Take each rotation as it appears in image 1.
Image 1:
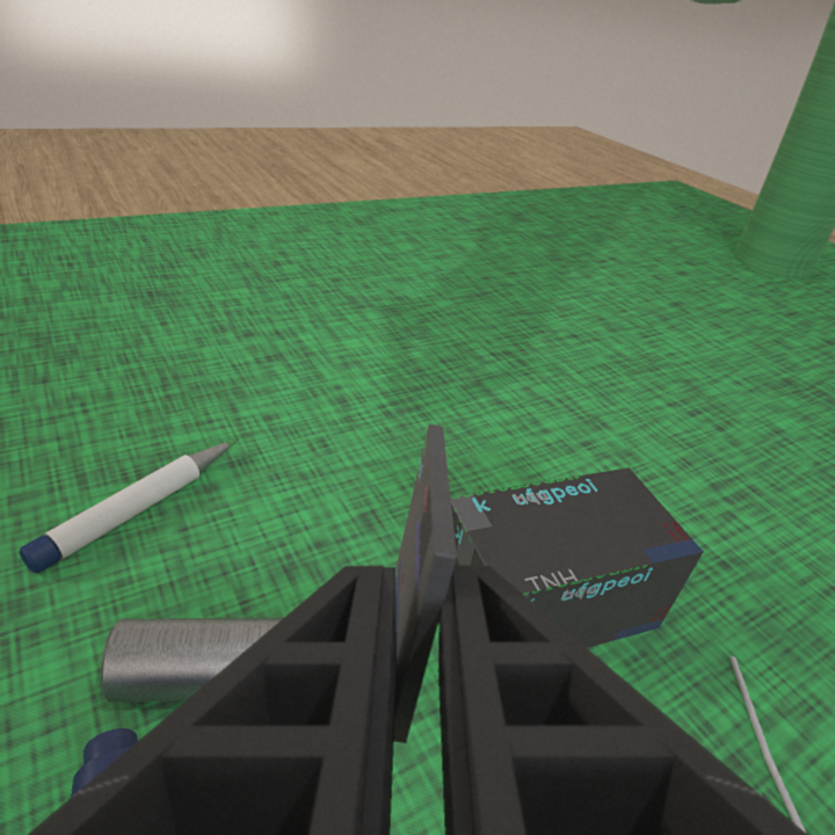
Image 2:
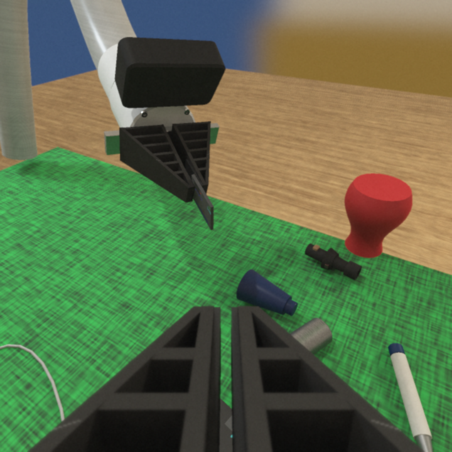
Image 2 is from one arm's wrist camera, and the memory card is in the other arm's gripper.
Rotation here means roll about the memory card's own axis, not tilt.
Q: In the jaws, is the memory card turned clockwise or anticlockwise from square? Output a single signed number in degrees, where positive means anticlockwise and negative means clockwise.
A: -12
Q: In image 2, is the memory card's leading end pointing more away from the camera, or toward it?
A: toward
